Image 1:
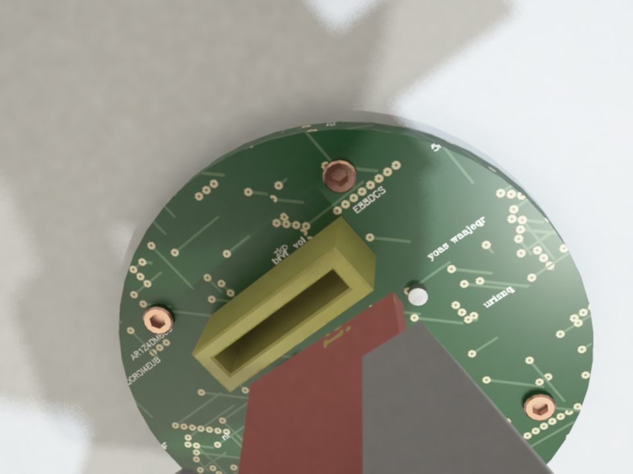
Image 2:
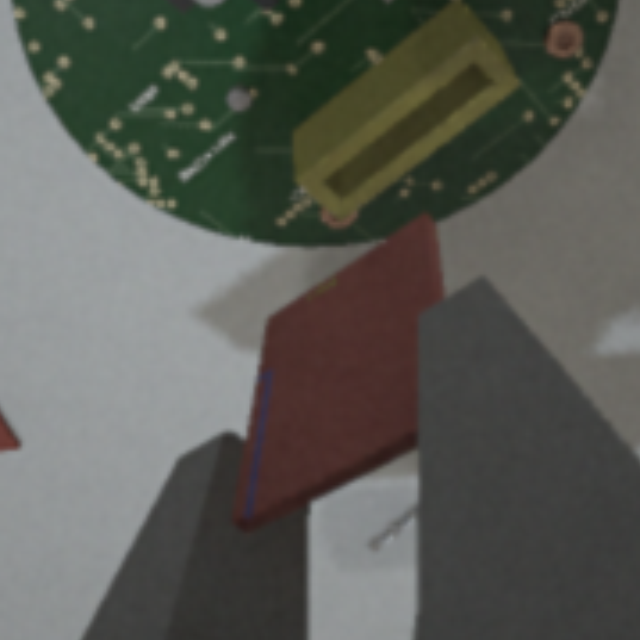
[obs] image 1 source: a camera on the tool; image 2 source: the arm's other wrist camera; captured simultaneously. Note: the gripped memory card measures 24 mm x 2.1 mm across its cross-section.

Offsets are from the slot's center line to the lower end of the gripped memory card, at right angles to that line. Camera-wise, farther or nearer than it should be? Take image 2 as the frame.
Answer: Farther

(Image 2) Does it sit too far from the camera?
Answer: Yes.

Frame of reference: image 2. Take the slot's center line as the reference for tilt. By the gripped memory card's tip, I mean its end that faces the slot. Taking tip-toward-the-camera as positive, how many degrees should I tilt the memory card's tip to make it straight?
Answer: 6 degrees

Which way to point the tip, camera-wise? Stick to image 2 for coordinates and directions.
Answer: Toward the camera.

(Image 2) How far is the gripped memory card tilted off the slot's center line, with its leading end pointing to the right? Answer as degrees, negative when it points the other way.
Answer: +4

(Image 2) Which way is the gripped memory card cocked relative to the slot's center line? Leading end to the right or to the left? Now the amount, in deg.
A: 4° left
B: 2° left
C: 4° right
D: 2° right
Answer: C

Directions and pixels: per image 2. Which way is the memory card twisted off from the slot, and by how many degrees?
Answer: Clockwise, 3°

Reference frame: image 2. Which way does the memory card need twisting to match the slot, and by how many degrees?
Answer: Counterclockwise, 3°
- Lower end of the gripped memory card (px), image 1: (323, 343)
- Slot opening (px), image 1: (279, 324)
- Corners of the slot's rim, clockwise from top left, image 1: (213, 358), (332, 269), (349, 288), (229, 375)
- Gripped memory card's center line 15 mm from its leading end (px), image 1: (323, 422)
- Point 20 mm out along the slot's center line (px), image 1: (257, 396)
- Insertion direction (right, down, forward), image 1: [0.10, -0.38, 0.92]
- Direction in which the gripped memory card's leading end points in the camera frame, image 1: [0.01, -0.47, 0.88]
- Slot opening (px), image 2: (406, 135)
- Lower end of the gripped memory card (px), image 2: (348, 272)
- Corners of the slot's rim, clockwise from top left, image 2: (322, 183), (474, 63), (493, 85), (342, 201)
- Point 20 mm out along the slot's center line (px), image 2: (428, 227)
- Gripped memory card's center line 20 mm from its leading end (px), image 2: (342, 388)
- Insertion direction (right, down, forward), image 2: [-0.08, -0.55, 0.83]
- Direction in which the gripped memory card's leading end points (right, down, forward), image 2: [0.01, -0.47, 0.88]
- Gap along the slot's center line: 17.9 mm
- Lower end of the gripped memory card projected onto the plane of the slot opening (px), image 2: (339, 186)
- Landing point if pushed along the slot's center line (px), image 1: (334, 284)

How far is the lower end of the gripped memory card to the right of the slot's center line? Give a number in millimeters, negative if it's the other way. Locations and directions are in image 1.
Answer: +6.9

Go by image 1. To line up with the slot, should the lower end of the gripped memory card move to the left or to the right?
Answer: Left
